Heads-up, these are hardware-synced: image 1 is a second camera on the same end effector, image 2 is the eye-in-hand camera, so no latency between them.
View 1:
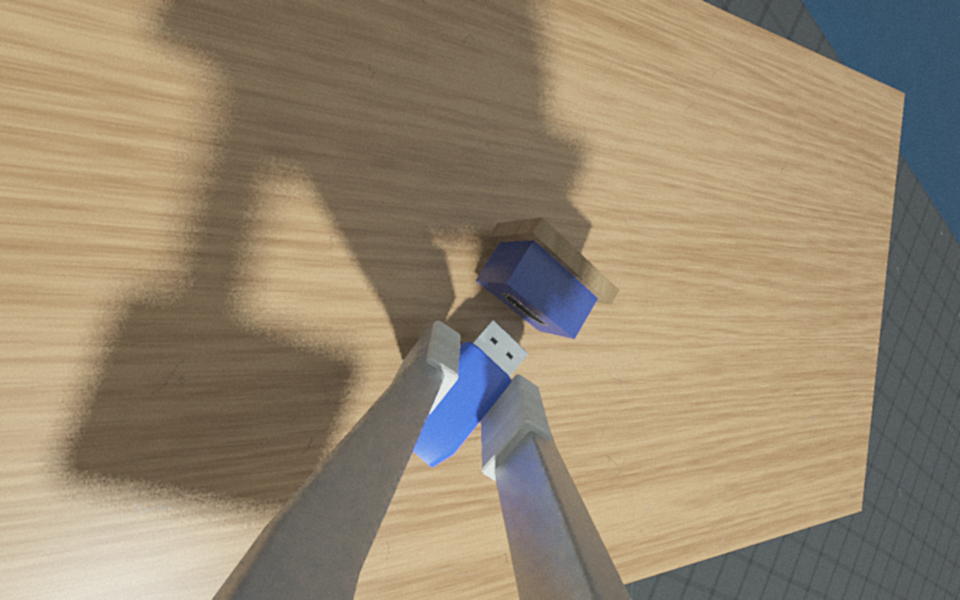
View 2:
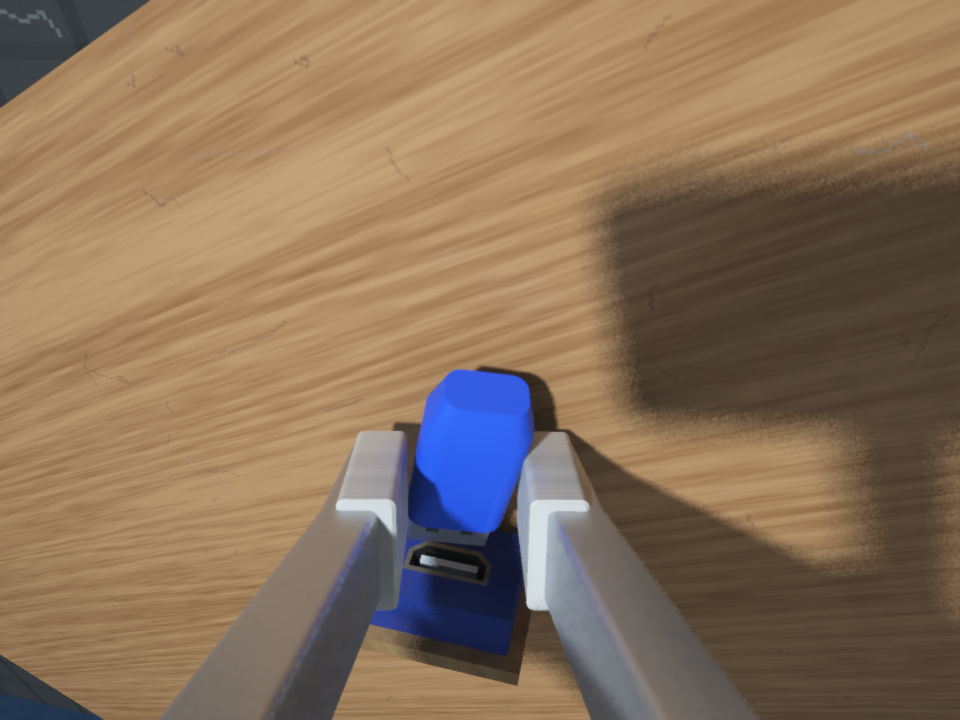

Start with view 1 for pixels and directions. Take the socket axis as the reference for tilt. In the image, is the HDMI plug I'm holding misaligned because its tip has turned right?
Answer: Yes

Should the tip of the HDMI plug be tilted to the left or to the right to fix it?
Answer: The tip should be tilted to the left.

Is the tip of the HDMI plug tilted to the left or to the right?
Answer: The tip is tilted to the right.

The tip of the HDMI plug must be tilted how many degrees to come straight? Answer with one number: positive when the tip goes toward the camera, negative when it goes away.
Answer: +5°

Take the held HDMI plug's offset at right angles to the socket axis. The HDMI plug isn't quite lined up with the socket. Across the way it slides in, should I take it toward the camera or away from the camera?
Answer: toward

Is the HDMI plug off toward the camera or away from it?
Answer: away

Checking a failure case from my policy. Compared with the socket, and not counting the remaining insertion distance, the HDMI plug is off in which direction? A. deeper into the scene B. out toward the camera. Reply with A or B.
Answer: A
